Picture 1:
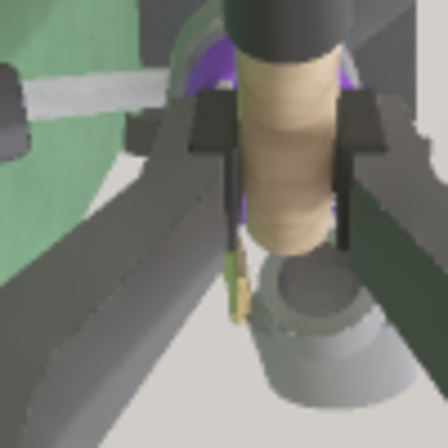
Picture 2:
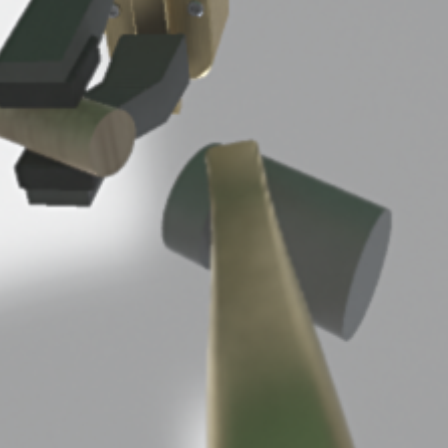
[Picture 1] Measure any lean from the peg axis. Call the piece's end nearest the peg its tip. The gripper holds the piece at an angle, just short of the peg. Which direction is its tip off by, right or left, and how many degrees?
Left, 8 degrees
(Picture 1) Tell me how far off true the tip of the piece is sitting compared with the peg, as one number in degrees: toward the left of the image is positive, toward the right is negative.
8°
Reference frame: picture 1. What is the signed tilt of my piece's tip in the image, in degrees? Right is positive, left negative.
-8°
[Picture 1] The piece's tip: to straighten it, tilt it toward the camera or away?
Toward, by 2°.
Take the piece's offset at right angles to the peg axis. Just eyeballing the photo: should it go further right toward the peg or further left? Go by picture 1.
It should go further left.
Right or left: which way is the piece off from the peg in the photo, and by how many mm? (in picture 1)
Right, 6 mm
